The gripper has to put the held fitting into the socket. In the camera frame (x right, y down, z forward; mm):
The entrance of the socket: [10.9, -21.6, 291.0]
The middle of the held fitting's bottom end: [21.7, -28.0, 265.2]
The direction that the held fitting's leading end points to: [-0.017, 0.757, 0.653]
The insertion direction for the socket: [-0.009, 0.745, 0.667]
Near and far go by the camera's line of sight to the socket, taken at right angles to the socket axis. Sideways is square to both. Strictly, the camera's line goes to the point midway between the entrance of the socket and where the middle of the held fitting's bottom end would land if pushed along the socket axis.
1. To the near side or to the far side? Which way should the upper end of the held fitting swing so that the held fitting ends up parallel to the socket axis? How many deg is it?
Near side, 1°

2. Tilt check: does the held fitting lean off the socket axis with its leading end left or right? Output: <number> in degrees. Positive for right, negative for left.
0

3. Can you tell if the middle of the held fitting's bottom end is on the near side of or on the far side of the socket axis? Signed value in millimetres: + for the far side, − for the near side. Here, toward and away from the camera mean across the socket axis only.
-14

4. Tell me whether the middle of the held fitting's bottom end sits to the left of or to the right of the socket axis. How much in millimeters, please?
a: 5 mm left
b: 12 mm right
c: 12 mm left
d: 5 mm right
b
